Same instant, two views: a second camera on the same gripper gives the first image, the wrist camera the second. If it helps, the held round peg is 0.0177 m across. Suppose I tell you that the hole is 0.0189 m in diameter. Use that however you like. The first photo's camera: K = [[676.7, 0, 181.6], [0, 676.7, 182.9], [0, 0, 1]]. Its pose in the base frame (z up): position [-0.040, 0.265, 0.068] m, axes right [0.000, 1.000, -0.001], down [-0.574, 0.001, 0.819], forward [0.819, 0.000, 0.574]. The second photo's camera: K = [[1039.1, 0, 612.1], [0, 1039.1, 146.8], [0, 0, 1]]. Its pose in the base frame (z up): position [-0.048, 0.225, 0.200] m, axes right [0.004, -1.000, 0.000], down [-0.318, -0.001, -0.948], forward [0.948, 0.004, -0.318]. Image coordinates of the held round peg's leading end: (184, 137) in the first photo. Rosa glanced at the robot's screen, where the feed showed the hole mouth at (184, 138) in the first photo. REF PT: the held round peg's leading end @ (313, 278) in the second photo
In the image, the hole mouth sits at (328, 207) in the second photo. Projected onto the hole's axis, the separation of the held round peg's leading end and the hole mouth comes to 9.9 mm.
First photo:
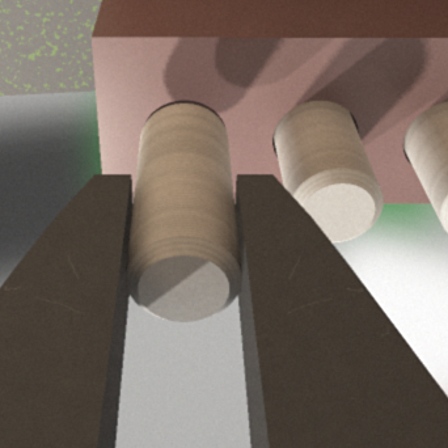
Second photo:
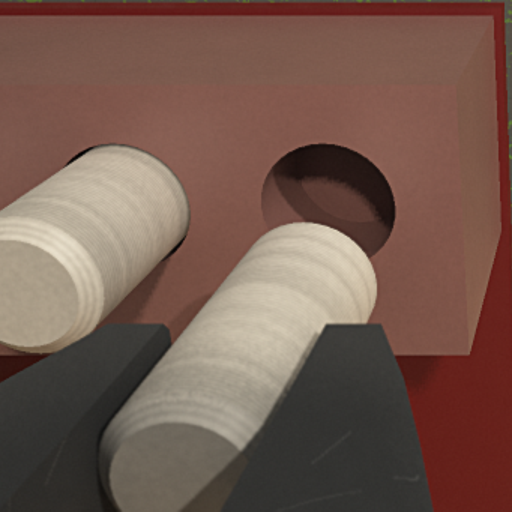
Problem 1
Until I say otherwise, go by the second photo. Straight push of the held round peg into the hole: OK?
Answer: Not yet. Move the held round peg 6.2 mm up in the image. Then push it straight in.
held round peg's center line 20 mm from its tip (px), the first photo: (184, 195)
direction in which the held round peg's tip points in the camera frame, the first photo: [0.00, -0.57, 0.82]
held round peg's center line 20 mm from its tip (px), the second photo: (266, 354)
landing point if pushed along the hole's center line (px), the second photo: (332, 247)
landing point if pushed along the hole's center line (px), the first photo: (184, 113)
